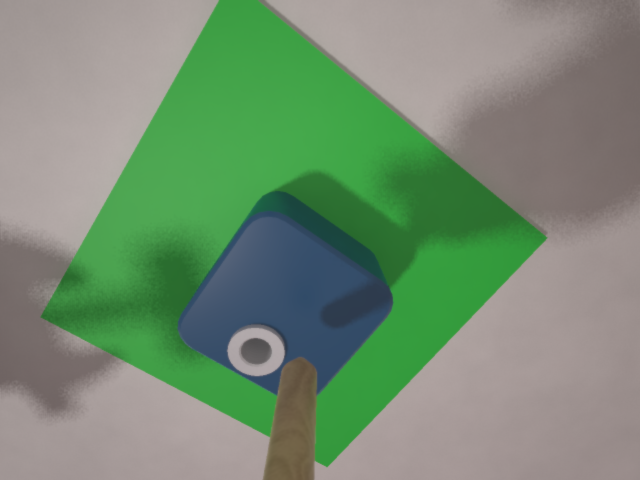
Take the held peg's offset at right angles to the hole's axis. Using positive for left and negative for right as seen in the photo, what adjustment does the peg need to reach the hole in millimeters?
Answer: +18 mm
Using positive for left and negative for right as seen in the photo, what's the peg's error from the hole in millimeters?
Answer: -18 mm
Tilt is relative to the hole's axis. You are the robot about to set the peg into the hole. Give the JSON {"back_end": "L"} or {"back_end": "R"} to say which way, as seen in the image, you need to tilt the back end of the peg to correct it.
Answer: {"back_end": "R"}
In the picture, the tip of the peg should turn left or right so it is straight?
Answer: left
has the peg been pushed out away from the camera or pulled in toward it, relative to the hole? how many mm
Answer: pulled in toward the camera, 12 mm
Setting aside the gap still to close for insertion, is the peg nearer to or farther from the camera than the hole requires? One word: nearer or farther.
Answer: nearer
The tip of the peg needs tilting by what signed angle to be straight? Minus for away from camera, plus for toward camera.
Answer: +2.3°
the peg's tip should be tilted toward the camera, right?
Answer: yes
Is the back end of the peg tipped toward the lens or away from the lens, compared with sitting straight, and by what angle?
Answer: Toward the lens, 2.3°
